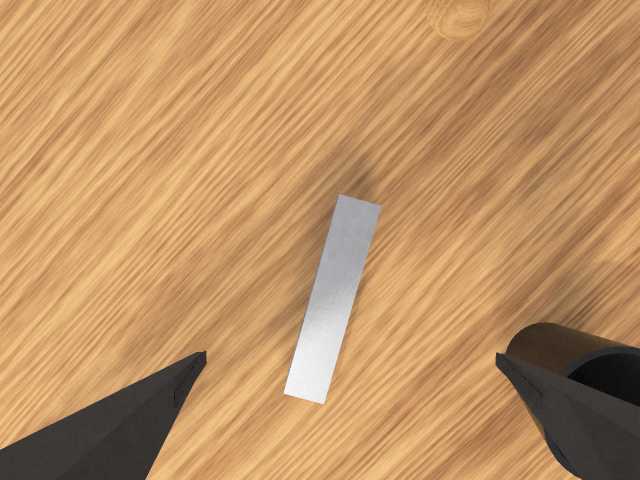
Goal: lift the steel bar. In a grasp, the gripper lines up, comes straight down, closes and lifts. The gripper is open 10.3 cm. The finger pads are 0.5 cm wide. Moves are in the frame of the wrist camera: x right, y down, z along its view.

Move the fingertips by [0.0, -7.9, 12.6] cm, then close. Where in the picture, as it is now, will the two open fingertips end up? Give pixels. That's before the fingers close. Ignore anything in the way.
[255, 181] and [420, 181]

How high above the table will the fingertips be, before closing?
0.6 cm

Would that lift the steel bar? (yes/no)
no
